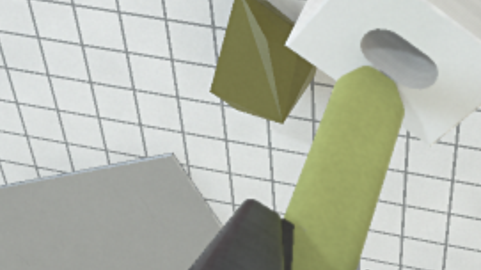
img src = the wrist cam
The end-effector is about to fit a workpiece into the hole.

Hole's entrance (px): (399, 59)
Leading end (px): (376, 81)

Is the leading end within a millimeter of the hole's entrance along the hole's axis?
Yes
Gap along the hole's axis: 0.3 mm
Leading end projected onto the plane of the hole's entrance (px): (376, 79)

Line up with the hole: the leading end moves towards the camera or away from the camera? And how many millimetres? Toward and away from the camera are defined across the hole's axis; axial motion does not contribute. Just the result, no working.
4.9 mm towards

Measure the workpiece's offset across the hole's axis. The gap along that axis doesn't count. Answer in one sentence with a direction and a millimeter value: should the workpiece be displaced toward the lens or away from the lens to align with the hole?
It should be displaced 4.9 mm toward the lens.

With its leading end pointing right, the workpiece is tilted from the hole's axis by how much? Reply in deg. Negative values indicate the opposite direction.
-2

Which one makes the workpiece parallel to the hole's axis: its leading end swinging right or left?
Right

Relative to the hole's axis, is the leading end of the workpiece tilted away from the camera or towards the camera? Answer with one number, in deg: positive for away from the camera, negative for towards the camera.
+6

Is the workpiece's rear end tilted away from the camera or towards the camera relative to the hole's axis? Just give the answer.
Towards
